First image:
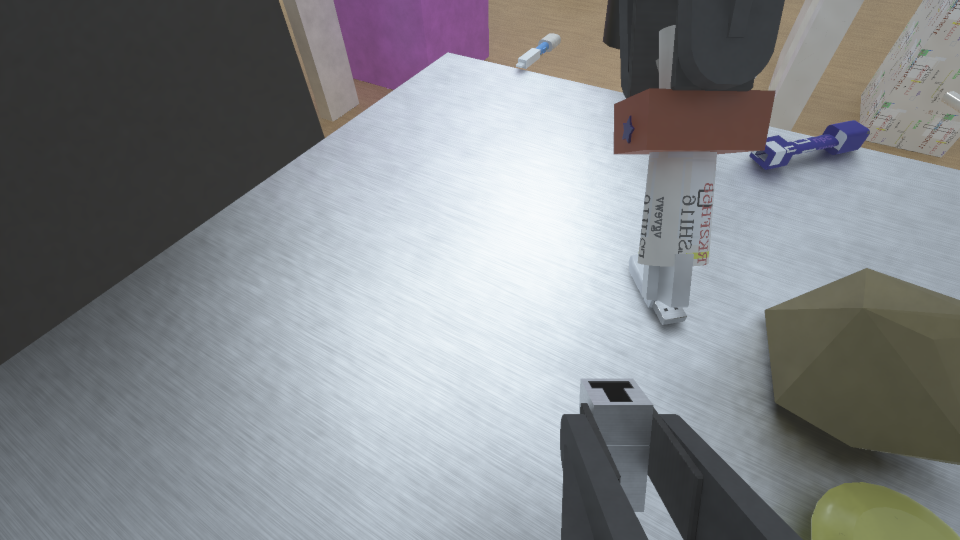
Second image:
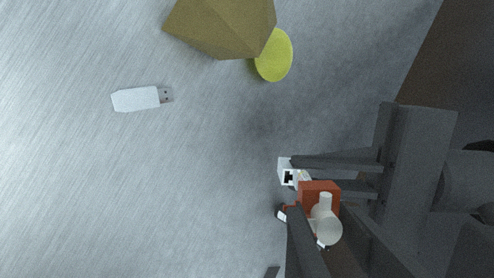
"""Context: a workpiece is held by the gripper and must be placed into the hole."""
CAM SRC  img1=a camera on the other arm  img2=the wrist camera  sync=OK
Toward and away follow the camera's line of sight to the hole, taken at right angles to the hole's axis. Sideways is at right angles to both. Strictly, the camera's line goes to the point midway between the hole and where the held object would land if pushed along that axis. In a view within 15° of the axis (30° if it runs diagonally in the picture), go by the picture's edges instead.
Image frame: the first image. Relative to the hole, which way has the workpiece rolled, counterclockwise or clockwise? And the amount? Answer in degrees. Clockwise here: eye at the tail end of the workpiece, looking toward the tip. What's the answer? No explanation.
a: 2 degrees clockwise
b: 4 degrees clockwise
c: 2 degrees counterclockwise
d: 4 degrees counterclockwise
d
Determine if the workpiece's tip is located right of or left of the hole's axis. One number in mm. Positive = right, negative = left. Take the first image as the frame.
+11.1
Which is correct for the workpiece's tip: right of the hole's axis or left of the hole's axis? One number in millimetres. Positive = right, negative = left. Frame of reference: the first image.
+11.1
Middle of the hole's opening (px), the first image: (614, 391)
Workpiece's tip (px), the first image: (669, 302)
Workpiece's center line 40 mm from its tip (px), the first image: (685, 132)
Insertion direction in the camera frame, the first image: [0.00, 0.98, 0.21]
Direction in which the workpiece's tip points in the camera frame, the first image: [0.00, 0.98, 0.21]
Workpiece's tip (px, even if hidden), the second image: (299, 175)
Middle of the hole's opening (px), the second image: (291, 177)
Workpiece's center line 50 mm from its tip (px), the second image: (321, 216)
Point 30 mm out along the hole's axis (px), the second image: (298, 195)
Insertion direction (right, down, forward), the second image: [0.01, -0.25, 0.97]
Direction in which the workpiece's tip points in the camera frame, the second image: [0.01, -0.25, 0.97]
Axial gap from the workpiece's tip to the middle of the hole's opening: 23.9 mm
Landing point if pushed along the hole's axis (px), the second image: (293, 164)
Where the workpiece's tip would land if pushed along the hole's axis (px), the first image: (661, 391)
